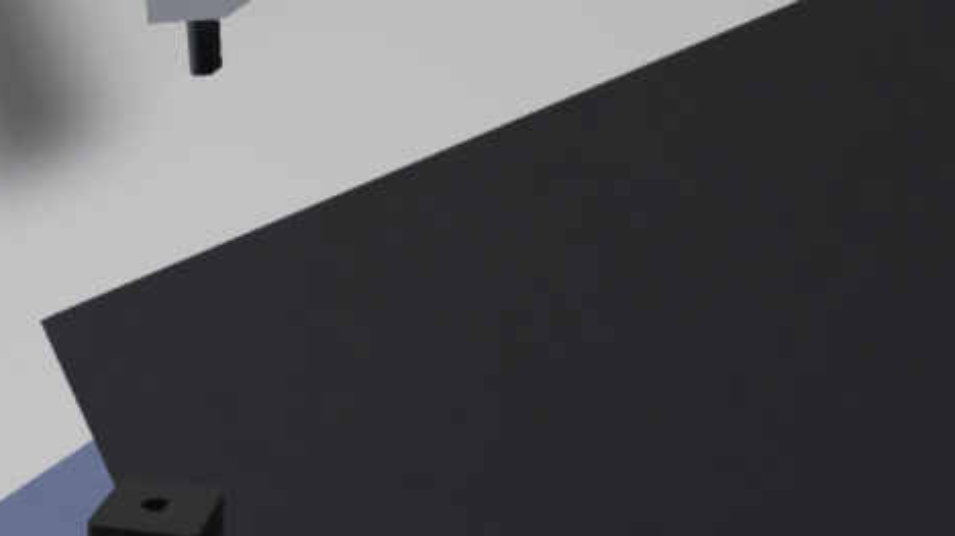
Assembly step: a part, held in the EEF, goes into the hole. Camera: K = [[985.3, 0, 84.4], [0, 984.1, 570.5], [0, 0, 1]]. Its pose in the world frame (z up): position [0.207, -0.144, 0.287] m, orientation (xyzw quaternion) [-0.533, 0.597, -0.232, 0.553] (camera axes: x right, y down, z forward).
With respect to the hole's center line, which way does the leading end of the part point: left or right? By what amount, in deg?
right, 5°
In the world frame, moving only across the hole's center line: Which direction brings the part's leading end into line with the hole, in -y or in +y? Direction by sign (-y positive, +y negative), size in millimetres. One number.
-6
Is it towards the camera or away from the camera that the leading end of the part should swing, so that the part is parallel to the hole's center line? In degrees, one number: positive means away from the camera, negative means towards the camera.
-9
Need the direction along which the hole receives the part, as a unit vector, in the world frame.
[0.12, 0.39, -0.91]
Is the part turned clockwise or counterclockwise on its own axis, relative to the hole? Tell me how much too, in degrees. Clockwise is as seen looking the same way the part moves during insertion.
clockwise, 6°
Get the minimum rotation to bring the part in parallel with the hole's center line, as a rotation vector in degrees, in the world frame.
[4, 8, 4]
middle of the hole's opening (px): (157, 504)
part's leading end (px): (207, 71)
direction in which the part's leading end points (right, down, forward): [0.15, 0.78, 0.61]
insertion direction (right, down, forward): [0.05, 0.87, 0.49]
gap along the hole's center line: 60 mm
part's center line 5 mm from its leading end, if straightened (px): (208, 26)
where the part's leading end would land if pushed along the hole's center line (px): (203, 499)
